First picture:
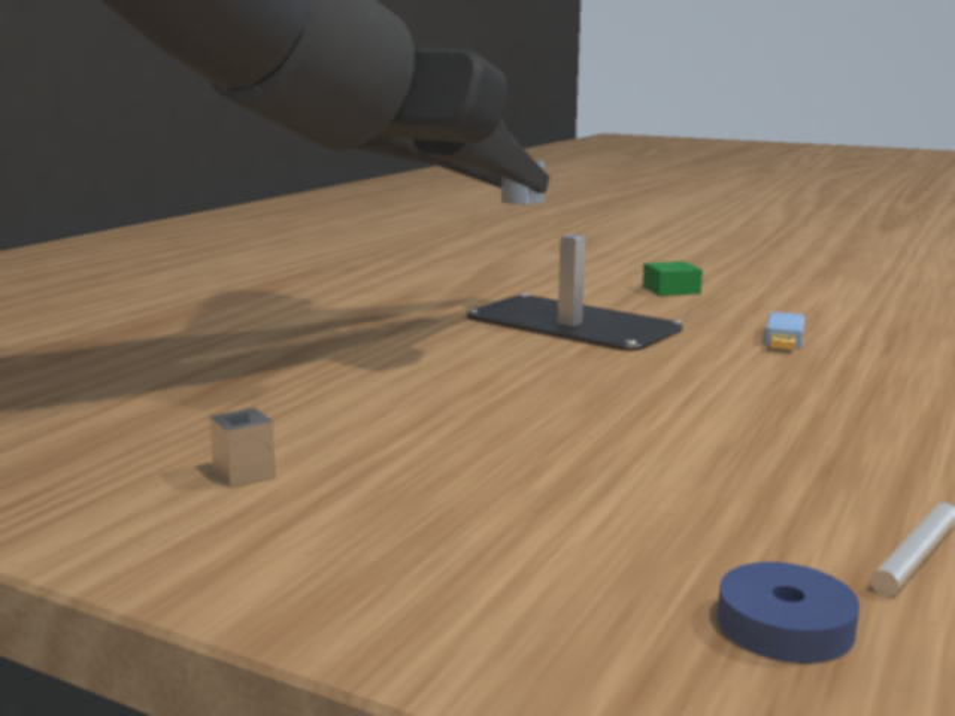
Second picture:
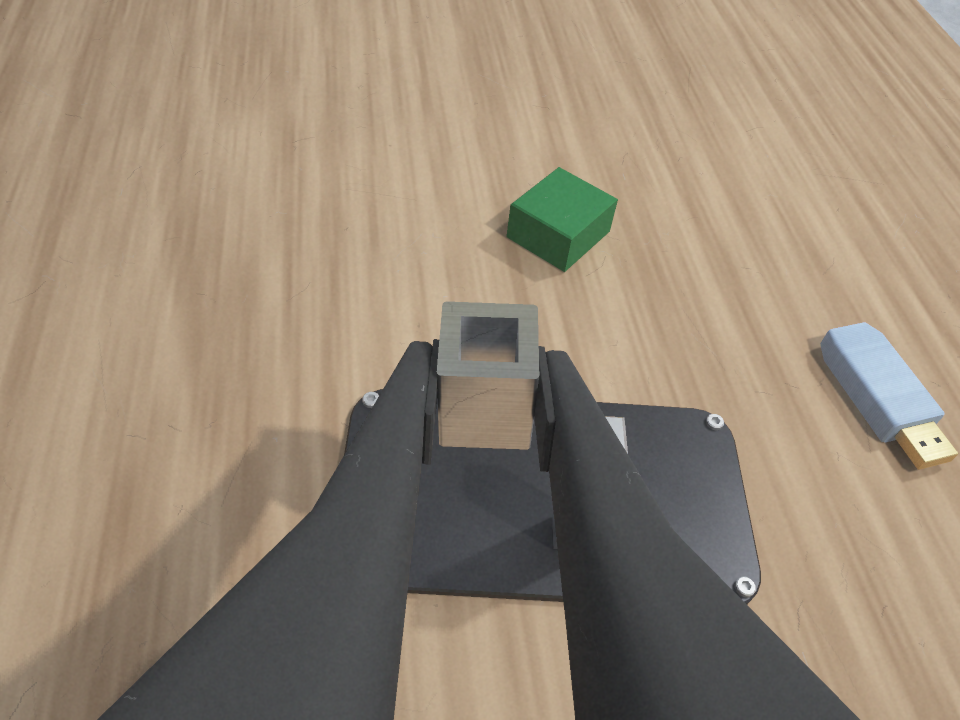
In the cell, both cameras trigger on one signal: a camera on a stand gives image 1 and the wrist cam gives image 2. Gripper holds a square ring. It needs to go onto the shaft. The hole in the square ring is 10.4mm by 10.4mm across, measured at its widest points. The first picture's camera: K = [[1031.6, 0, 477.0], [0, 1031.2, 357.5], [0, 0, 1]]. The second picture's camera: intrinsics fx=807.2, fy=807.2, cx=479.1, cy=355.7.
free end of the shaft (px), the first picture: (572, 236)
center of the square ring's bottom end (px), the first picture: (523, 202)
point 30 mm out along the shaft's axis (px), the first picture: (574, 179)
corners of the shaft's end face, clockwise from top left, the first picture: (562, 236), (570, 234), (583, 235), (575, 238)
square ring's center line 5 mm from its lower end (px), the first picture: (523, 193)
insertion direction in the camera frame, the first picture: [-0.01, 0.96, 0.29]
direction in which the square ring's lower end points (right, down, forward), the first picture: [0.02, 0.97, 0.25]
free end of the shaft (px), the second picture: (604, 432)
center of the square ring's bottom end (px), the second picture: (485, 411)
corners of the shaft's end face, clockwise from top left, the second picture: (585, 415), (621, 418), (624, 449), (587, 446)
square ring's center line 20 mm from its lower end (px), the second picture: (488, 345)
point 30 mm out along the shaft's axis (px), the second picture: (634, 345)
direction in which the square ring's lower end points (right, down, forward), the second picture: [-0.02, 0.64, 0.76]
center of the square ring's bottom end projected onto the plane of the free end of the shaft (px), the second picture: (480, 455)
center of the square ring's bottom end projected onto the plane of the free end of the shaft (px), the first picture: (522, 232)
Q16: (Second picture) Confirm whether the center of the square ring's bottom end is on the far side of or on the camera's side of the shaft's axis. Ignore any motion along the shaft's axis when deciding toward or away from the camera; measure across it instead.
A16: camera's side
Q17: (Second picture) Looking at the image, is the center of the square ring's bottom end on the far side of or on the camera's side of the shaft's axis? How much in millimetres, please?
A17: camera's side, 13.5 mm
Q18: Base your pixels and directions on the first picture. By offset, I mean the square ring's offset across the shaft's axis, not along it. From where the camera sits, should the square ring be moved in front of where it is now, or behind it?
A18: in front
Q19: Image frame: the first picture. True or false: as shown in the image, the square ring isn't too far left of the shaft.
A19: False
